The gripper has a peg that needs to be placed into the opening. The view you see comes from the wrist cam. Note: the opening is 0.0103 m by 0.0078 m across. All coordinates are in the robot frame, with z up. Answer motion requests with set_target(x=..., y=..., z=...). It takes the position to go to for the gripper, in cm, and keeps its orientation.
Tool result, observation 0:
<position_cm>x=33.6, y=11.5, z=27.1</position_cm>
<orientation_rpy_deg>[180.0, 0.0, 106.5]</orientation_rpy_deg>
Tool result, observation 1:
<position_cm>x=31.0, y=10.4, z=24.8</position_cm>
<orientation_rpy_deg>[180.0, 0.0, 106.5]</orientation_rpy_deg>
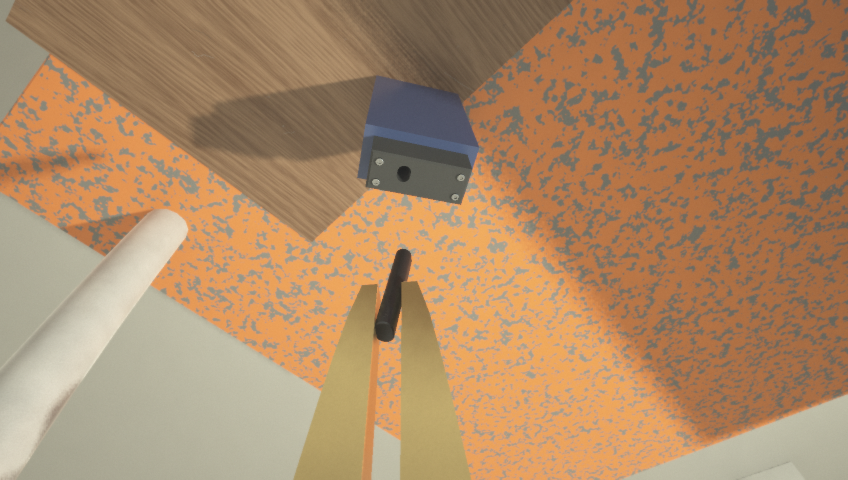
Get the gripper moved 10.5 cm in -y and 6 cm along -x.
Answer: set_target(x=25.0, y=-0.1, z=24.8)

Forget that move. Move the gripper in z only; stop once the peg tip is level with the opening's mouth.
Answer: set_target(x=31.0, y=10.4, z=16.7)
